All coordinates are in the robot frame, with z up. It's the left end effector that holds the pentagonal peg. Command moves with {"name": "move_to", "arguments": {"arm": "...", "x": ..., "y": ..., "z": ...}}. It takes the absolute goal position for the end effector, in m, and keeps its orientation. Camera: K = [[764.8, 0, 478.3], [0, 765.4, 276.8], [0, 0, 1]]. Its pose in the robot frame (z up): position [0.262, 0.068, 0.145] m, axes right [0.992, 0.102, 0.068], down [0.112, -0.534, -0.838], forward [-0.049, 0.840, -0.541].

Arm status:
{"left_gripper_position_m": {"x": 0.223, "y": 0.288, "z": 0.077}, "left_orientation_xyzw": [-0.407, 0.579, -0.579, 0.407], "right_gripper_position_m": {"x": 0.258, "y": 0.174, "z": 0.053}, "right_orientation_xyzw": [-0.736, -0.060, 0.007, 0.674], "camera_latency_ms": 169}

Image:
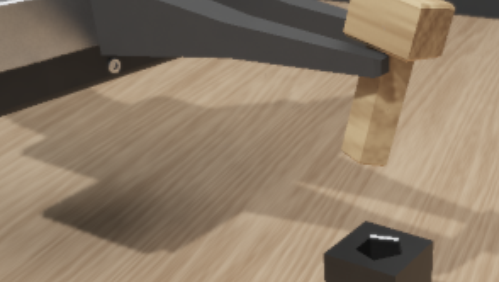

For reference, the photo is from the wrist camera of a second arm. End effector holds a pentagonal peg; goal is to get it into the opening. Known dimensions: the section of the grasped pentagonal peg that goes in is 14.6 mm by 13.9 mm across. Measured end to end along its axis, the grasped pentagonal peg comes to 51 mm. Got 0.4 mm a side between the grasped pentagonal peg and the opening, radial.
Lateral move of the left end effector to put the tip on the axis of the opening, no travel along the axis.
{"name": "move_to", "arguments": {"arm": "left", "x": 0.227, "y": 0.289, "z": 0.077}}
